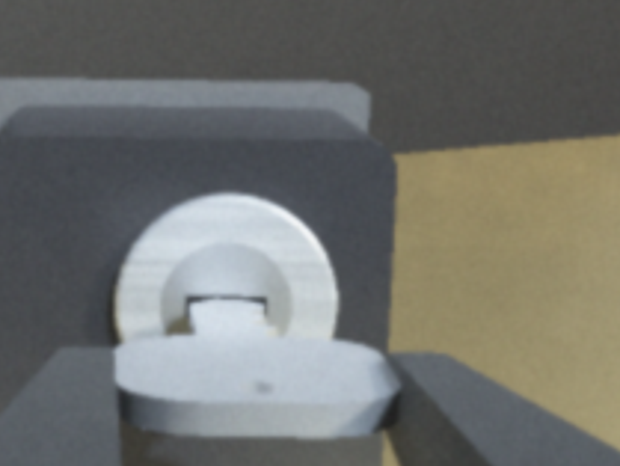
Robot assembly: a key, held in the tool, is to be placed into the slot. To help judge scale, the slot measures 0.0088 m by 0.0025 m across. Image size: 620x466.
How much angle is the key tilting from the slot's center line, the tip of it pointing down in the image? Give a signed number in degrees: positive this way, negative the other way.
0
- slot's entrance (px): (226, 307)
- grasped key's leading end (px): (226, 307)
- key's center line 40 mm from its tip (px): (259, 404)
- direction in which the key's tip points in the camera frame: [0.01, -0.23, 0.97]
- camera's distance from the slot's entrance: 19.3 cm

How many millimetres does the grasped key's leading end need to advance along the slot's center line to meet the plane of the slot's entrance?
Unclear from nearly end-on: about 0 to 7 mm. A side view would settle it.
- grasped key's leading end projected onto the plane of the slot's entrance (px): (226, 307)
